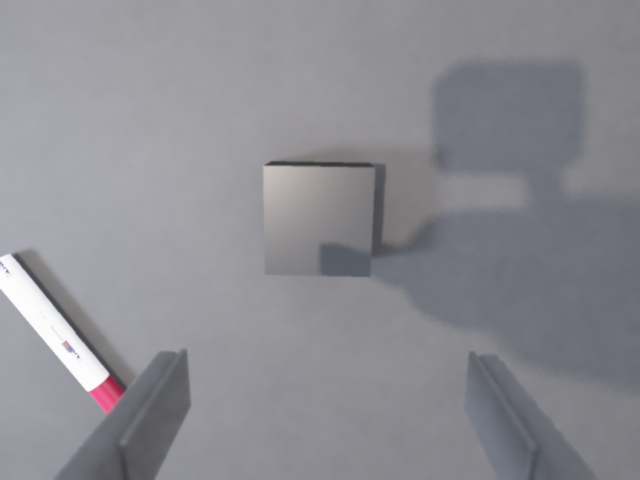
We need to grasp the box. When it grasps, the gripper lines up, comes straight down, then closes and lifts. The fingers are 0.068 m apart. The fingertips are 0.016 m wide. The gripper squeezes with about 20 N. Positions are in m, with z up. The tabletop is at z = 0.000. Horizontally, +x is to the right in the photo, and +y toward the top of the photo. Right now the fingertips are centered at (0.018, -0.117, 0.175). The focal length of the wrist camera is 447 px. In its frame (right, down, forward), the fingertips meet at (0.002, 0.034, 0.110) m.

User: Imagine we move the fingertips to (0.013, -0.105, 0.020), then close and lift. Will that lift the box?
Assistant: Yes
